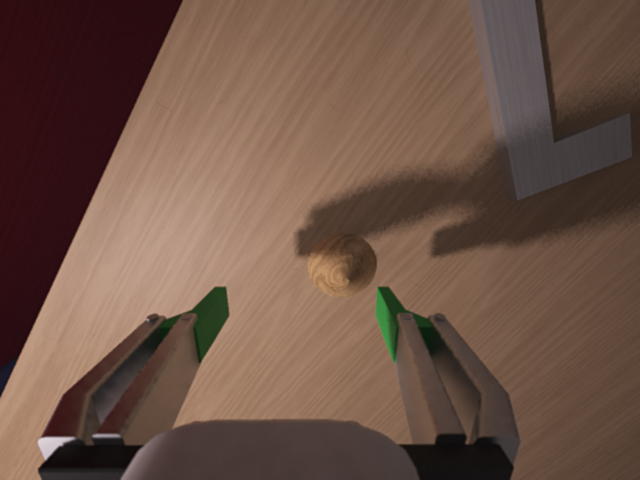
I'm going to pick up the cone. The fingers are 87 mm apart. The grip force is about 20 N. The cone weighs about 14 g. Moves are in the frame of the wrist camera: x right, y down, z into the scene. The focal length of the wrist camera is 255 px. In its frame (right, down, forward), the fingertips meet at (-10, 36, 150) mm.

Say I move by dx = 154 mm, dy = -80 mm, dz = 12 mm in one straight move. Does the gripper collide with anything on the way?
No.

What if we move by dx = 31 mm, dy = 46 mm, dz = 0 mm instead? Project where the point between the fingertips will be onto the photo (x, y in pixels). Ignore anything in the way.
(354, 380)

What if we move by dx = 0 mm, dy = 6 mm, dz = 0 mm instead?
(302, 311)

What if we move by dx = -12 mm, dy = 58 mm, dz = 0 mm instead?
(282, 400)
